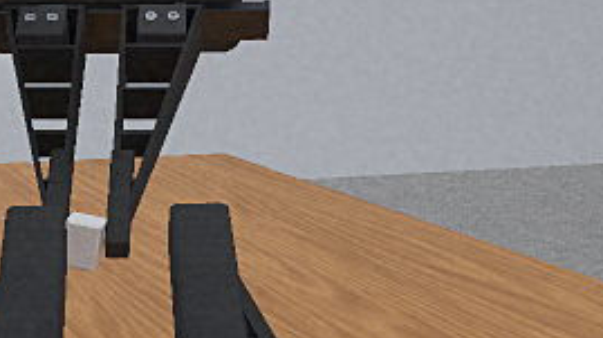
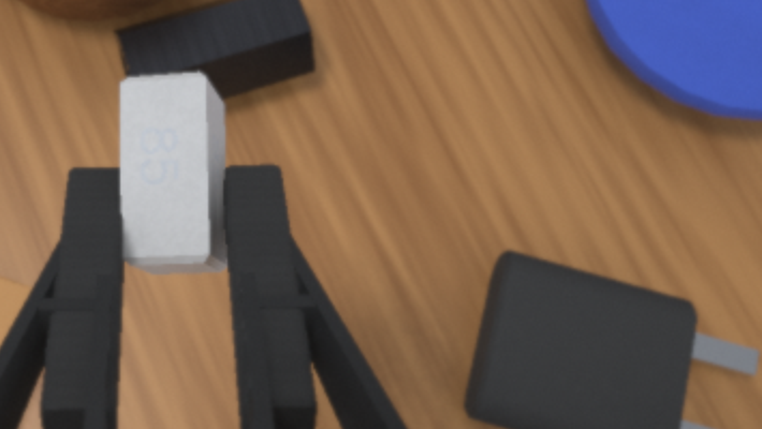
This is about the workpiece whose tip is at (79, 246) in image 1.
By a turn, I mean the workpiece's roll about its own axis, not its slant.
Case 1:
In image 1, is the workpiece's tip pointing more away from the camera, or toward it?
toward

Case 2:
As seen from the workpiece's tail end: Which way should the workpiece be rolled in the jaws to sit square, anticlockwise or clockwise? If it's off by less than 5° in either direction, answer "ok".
clockwise

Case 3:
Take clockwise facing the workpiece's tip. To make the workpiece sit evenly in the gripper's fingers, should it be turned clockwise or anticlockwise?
anticlockwise
